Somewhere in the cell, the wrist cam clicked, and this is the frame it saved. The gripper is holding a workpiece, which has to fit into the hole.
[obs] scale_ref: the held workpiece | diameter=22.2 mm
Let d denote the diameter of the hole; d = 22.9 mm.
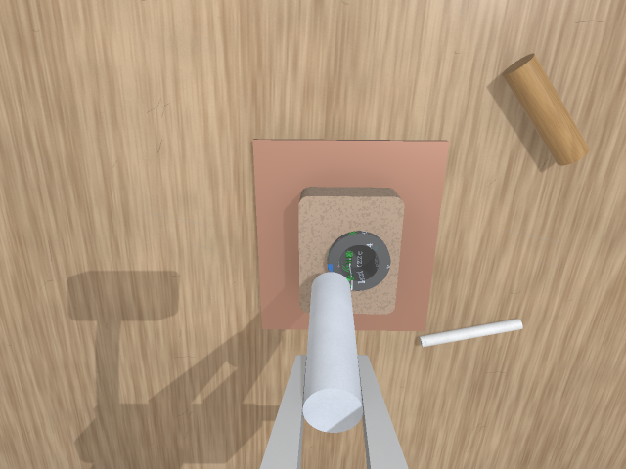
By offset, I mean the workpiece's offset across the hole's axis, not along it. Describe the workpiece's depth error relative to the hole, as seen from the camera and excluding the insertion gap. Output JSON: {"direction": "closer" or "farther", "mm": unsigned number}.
{"direction": "farther", "mm": 10.7}
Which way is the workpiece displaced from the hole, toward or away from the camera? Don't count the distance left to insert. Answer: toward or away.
away
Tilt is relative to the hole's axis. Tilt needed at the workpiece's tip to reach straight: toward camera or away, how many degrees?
Away, 3°
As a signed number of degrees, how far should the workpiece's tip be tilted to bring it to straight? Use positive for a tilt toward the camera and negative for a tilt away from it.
-3°
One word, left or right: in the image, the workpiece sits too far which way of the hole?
left
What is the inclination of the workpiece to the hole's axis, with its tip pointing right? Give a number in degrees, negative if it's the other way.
1
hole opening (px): (358,263)
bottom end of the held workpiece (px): (330,289)
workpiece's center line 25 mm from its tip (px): (331,314)
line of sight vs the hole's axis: 25°
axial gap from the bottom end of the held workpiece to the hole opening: 6.3 mm
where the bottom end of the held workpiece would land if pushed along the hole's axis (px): (330,283)
